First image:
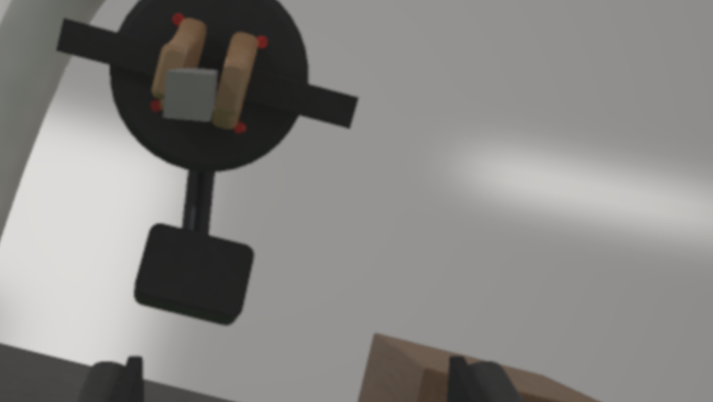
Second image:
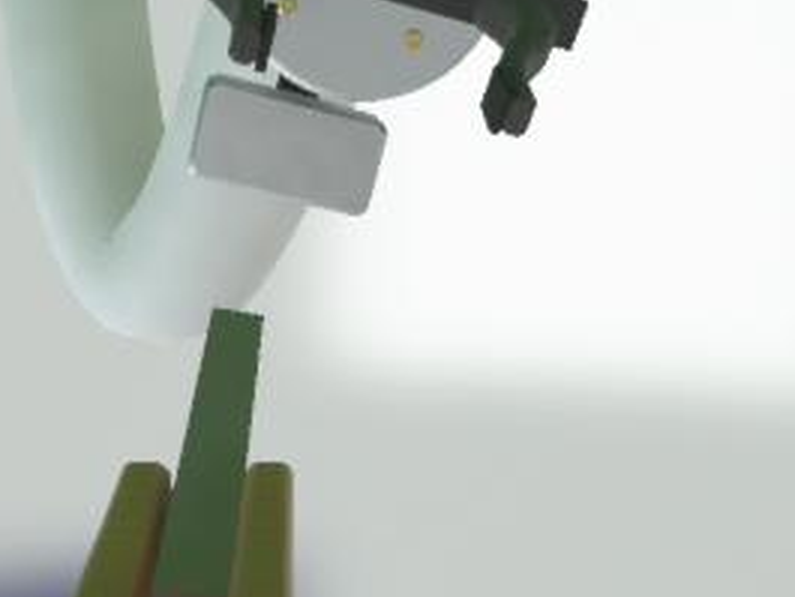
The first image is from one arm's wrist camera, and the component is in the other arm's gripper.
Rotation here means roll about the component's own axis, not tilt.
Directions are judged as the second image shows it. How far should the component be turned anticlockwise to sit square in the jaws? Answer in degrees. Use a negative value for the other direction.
10

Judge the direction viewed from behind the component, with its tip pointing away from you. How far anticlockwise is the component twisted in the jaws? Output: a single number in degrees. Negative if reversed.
-10

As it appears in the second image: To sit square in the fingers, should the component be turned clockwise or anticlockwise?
anticlockwise

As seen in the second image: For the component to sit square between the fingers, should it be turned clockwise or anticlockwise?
anticlockwise
